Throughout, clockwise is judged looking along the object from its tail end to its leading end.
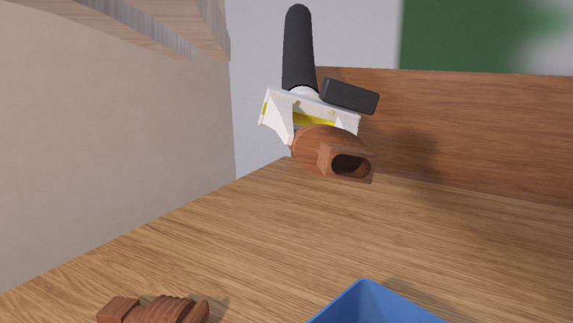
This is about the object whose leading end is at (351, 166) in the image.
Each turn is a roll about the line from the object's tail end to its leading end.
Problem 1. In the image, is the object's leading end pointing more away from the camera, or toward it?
toward
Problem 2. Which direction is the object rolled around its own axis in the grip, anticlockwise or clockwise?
clockwise
